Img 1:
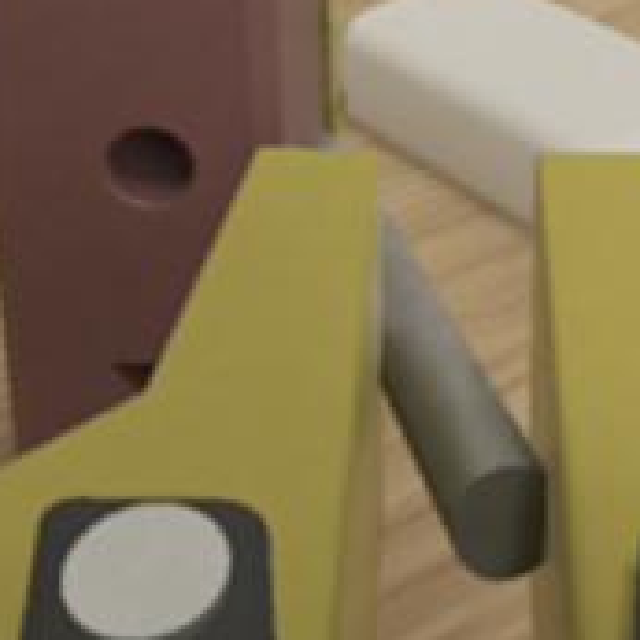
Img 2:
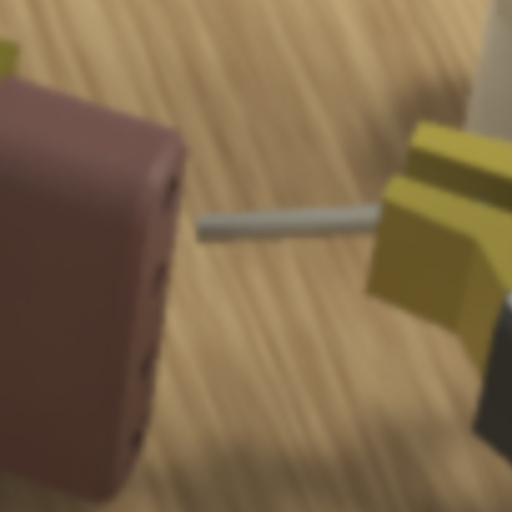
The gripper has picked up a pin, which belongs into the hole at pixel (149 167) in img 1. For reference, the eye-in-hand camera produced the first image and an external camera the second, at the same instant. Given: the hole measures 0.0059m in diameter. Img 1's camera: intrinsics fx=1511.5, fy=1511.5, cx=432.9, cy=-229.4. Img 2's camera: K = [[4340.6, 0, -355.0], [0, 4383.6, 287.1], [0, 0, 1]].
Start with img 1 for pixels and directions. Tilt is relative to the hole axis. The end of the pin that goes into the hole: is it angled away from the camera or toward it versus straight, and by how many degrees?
Away from the camera, 18.9°
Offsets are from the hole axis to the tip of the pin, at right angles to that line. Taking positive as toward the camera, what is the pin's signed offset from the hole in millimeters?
+4 mm
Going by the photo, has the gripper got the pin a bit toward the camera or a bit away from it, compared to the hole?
A bit toward the camera, 4 mm.
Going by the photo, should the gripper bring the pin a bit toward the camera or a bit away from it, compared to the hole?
A bit away from the camera, 4 mm.
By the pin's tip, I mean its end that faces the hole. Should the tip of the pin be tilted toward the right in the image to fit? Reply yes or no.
yes
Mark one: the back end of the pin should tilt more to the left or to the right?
left
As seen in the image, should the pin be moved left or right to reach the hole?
Left
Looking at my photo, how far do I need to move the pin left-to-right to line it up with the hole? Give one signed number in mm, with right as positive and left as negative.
-11 mm
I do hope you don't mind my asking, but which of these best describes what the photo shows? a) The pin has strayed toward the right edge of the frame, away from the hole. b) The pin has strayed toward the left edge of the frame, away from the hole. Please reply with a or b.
a
